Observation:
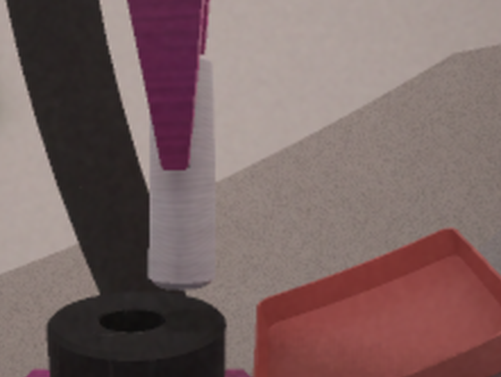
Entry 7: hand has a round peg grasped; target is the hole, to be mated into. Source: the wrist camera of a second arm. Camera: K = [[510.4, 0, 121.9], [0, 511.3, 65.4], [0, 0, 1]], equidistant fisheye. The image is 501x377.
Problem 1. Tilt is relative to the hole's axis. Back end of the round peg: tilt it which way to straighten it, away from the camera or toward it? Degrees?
Toward the camera, 6.4°
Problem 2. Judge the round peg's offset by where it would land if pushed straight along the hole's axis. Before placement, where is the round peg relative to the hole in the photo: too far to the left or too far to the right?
It's too far to the right.
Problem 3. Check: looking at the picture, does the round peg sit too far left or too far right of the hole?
Too far right
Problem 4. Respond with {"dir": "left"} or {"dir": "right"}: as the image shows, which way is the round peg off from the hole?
{"dir": "right"}
